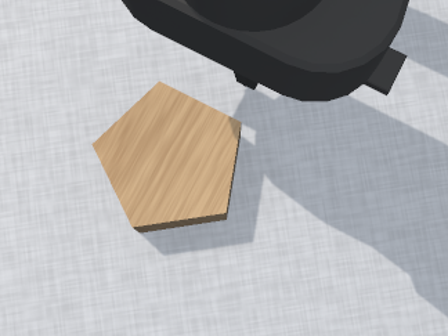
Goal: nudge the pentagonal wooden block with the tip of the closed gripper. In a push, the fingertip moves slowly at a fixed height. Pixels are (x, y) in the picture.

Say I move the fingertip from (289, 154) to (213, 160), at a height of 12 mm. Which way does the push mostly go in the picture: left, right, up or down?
left

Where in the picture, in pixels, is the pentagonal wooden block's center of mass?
(172, 162)

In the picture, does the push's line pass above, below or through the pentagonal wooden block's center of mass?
Through it

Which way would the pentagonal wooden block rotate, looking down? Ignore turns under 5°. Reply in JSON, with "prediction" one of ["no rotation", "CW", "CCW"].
{"prediction": "no rotation"}
